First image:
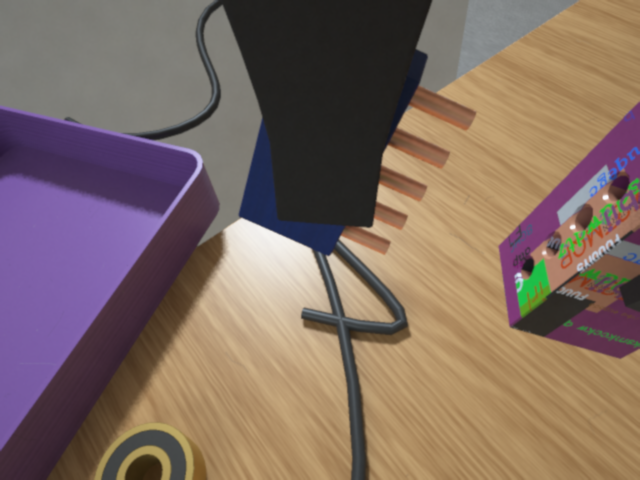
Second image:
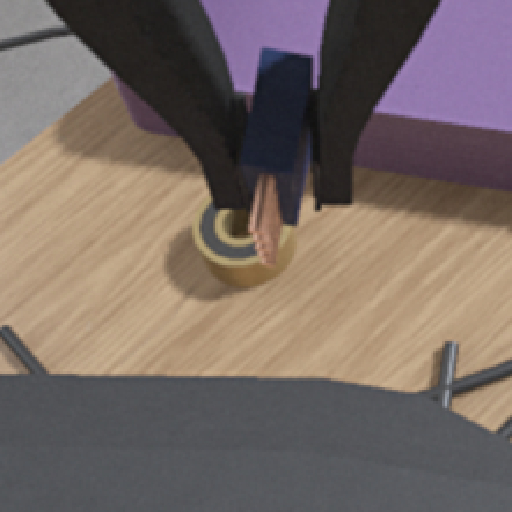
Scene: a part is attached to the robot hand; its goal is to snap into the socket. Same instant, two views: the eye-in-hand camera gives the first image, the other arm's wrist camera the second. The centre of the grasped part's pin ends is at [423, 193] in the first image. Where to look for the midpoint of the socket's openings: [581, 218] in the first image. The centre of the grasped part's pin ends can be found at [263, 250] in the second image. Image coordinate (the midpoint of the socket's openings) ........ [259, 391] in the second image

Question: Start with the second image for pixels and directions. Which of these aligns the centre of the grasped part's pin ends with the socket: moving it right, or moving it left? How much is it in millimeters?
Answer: Left, 0.4 mm

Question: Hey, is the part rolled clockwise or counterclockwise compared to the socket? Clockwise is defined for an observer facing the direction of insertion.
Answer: Counterclockwise

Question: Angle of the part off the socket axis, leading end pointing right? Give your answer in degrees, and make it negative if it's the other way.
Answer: -10

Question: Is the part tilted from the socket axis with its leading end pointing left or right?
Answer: Left

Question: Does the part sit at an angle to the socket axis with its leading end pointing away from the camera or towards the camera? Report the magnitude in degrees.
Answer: Away, 1°

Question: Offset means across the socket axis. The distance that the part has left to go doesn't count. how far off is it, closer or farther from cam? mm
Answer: farther, 5.3 mm

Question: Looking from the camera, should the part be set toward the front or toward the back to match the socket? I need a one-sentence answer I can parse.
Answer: It should be set toward the front.

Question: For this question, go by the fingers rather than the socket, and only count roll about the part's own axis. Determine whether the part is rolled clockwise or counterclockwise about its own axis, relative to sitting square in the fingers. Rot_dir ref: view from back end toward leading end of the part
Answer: Counterclockwise
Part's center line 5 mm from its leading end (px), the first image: [397, 182]
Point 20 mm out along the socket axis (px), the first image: [477, 184]
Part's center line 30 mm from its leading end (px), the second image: [291, 98]
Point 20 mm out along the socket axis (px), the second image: [260, 284]
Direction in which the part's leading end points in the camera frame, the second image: [-0.18, 0.98, 0.01]
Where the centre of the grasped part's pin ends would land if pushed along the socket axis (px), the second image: [261, 391]
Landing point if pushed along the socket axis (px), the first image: [561, 237]

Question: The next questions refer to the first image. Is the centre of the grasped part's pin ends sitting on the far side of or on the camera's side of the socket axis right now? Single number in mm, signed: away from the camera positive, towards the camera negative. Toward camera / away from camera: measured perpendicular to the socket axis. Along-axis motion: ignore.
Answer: 3.3

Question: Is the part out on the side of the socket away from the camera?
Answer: Yes
